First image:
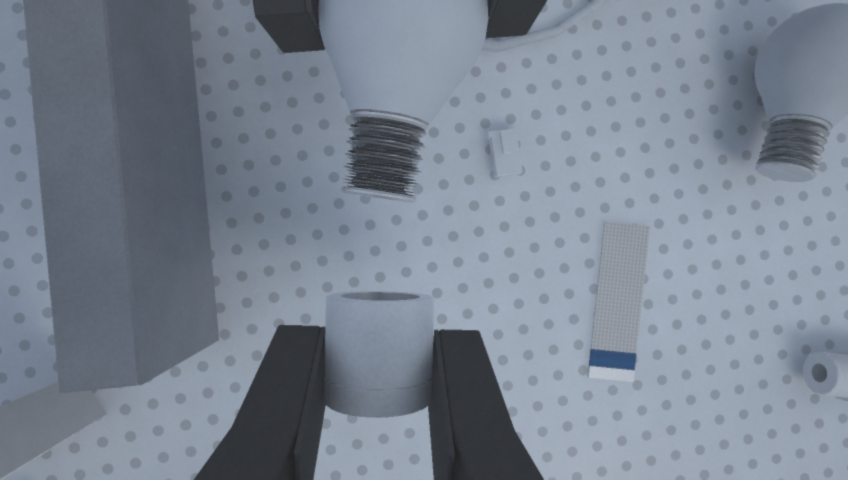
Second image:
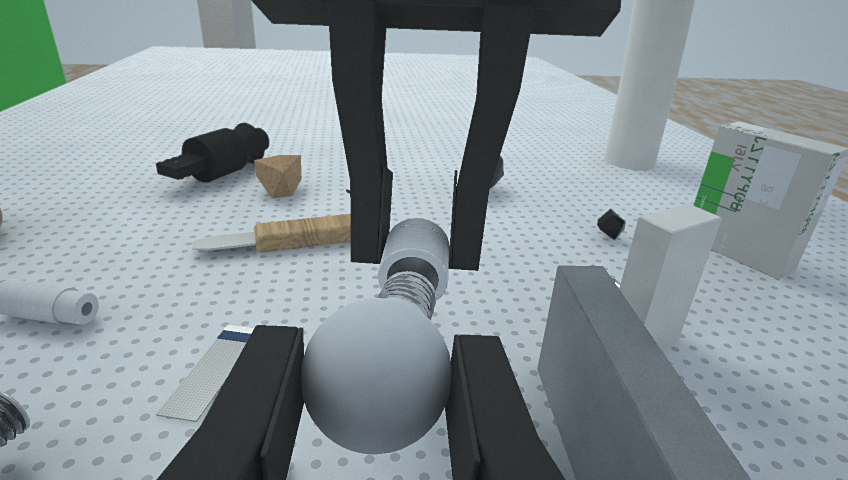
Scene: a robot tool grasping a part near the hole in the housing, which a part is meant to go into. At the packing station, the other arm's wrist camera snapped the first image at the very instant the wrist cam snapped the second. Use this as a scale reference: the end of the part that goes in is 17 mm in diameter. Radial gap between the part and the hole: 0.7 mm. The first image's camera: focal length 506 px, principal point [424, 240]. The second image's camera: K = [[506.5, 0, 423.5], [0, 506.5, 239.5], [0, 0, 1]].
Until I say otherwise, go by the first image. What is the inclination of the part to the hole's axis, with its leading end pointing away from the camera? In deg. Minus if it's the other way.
4.5

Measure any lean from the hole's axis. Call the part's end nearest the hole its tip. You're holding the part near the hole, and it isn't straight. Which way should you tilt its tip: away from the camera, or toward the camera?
toward

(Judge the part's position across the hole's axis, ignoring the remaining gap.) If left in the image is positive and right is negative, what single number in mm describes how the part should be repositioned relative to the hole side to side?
-0.9 mm

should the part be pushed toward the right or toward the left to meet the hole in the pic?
toward the right

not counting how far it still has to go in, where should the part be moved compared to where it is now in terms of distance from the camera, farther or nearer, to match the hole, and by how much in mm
farther, 8.7 mm

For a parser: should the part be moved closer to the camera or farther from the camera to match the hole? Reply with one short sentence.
It should be moved farther from the camera.

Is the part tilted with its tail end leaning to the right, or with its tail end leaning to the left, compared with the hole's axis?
right

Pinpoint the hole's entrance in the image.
[380, 296]

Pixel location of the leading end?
[378, 197]

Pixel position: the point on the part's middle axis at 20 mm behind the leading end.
[391, 104]

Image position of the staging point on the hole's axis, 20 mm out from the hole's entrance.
[382, 209]

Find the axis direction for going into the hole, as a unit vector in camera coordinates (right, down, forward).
[-0.02, 1.00, -0.01]

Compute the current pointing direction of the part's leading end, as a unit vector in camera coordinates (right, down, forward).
[-0.15, 0.99, 0.06]

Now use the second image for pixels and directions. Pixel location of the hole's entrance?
[412, 279]

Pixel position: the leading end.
[409, 294]

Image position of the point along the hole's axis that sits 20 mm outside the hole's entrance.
[407, 313]

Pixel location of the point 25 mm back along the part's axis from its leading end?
[390, 341]

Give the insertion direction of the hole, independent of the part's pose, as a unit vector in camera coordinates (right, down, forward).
[0.06, -0.47, 0.88]

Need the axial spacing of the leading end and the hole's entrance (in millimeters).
22.0 mm

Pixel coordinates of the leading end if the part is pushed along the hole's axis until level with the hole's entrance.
[415, 258]

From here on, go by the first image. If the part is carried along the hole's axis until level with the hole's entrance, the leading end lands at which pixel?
[376, 300]
